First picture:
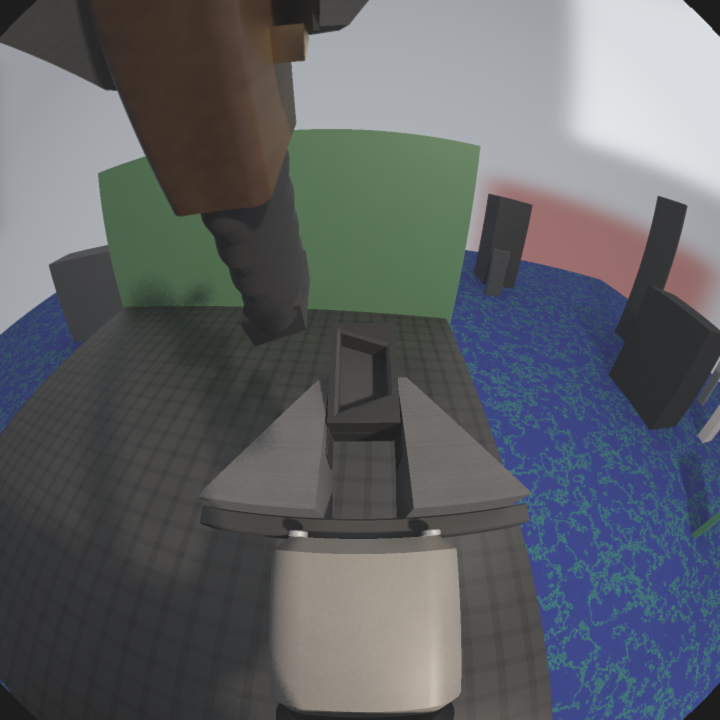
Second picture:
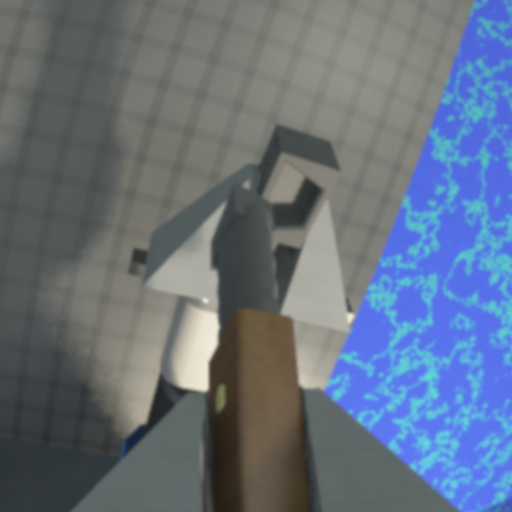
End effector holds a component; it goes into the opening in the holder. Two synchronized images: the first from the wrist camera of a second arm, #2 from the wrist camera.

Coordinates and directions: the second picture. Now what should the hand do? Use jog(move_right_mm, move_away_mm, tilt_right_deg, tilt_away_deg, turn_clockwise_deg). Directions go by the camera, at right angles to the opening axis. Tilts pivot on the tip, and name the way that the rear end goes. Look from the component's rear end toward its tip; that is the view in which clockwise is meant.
jog(15.6, 13.9, 0, -8, 1)
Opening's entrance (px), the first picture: (363, 368)
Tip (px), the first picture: (284, 305)
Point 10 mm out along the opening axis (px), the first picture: (363, 352)
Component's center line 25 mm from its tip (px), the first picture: (263, 237)
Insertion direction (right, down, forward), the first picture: [0.01, 0.48, 0.87]
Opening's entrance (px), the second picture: (291, 203)
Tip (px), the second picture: (242, 215)
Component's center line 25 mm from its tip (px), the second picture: (245, 282)
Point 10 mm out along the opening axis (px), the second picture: (294, 220)
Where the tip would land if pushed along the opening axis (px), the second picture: (241, 173)
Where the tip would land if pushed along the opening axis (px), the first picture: (301, 352)

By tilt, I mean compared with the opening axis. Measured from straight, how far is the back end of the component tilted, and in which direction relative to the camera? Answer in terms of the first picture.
8°, toward the camera
